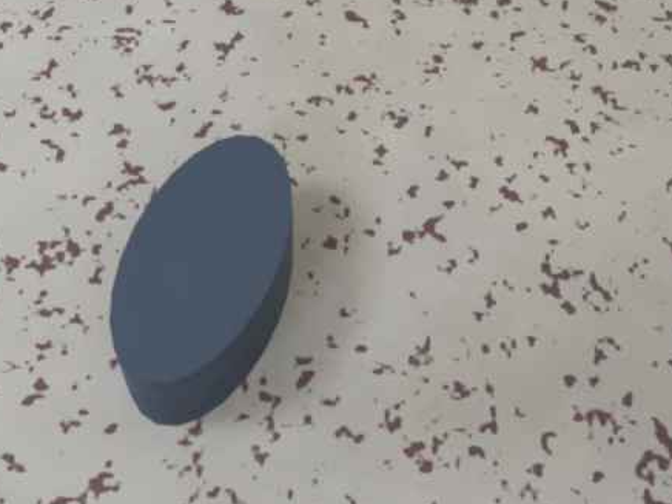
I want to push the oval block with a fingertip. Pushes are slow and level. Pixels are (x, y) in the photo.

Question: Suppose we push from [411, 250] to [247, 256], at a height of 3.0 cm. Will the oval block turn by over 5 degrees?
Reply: No
